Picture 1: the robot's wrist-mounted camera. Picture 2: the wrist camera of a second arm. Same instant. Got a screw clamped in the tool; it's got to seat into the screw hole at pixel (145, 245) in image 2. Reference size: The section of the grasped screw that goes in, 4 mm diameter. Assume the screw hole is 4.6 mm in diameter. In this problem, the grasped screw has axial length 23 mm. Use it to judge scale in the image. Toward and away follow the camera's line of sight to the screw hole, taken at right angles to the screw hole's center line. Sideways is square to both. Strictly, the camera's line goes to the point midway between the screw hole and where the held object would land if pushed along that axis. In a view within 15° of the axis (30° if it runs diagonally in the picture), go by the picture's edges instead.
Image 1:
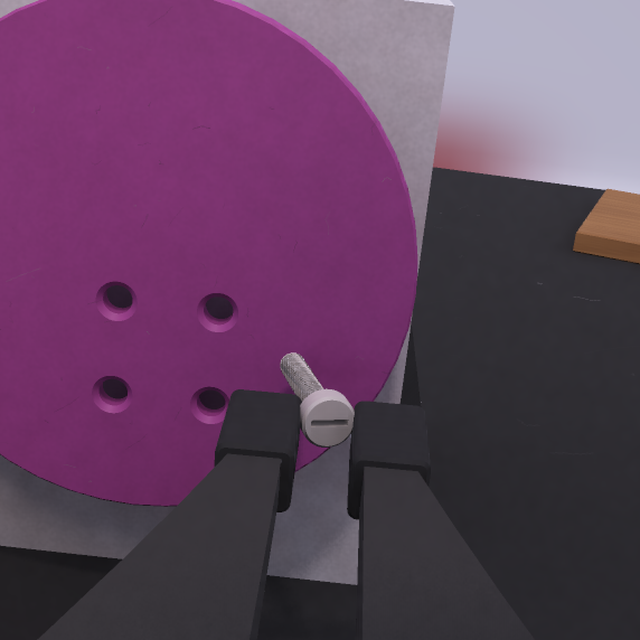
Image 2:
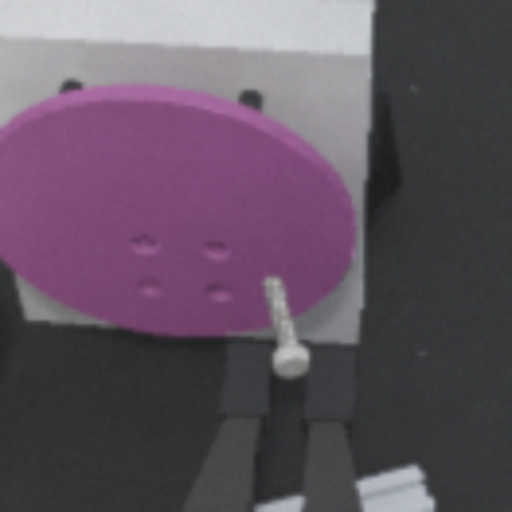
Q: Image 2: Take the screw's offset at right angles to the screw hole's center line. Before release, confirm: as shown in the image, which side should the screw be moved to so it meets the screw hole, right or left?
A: Left
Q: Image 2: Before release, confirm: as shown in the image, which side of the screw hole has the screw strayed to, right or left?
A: Right
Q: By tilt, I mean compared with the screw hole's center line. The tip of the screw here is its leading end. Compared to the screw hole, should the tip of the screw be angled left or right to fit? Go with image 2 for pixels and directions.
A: Right.
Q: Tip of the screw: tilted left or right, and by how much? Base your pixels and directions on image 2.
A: Left by 16°
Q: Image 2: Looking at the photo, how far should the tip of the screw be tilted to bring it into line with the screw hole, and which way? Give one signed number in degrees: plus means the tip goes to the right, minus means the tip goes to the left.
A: 16°
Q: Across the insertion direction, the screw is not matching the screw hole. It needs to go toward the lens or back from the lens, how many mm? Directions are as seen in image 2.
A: Toward the lens, 1.6 mm.
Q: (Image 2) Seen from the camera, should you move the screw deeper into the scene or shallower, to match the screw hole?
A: Shallower
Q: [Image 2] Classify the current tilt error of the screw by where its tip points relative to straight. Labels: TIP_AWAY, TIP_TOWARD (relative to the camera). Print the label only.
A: TIP_AWAY
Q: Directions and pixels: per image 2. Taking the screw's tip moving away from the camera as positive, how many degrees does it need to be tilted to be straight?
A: -5°
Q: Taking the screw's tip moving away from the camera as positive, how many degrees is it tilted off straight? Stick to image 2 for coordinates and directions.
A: 5°
